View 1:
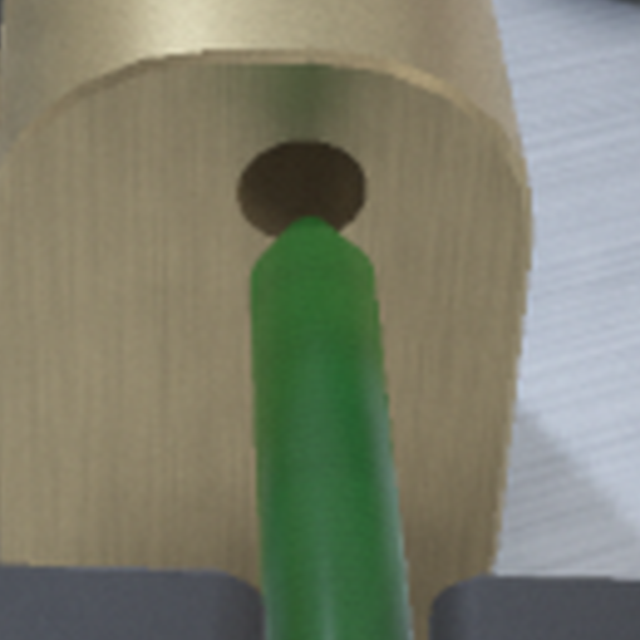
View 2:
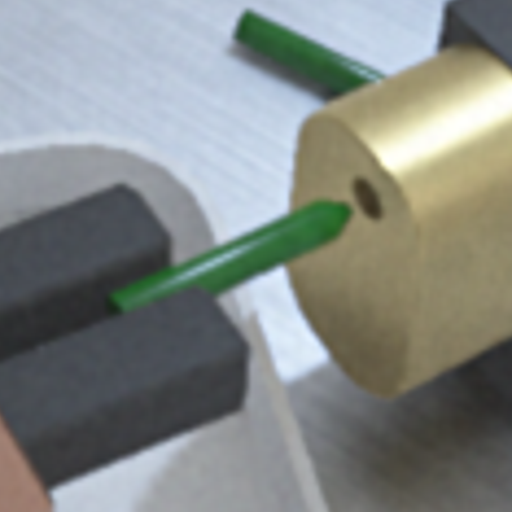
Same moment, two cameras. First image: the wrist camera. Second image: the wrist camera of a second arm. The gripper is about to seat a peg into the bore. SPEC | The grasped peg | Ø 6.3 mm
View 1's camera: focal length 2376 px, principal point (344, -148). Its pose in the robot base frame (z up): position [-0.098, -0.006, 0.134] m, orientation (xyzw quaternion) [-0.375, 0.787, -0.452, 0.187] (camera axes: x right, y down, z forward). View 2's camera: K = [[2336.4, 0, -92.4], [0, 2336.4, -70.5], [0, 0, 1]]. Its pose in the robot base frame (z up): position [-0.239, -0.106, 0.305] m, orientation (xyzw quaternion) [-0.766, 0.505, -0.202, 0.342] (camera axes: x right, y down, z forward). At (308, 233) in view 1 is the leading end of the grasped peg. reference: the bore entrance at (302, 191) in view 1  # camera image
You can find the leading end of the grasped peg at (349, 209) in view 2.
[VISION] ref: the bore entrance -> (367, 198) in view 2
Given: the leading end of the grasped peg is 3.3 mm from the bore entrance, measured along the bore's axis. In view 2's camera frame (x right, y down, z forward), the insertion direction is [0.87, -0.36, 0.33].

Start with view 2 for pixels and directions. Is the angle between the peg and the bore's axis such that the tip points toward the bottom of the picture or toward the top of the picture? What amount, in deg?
1 degree down
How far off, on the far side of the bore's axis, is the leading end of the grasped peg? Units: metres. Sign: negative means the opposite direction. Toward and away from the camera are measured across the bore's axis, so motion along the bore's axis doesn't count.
0.000
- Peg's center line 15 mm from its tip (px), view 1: (323, 447)
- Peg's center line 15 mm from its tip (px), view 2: (259, 251)
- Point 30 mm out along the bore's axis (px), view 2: (186, 287)
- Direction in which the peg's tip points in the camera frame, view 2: [0.88, -0.34, 0.34]
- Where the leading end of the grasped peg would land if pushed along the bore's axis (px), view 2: (368, 199)
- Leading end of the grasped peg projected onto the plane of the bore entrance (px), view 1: (305, 191)
